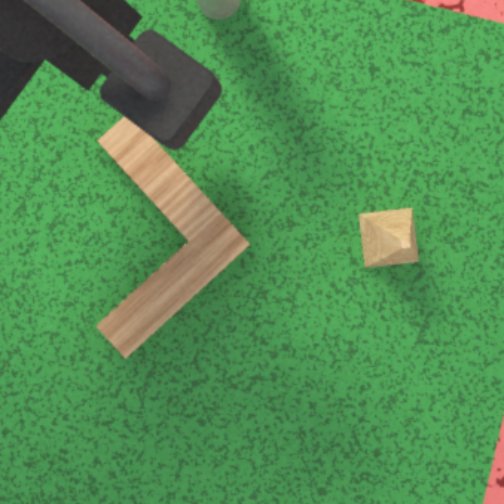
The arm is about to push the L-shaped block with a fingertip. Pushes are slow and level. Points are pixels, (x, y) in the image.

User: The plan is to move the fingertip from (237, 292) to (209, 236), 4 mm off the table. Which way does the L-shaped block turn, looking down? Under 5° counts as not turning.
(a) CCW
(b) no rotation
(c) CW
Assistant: a
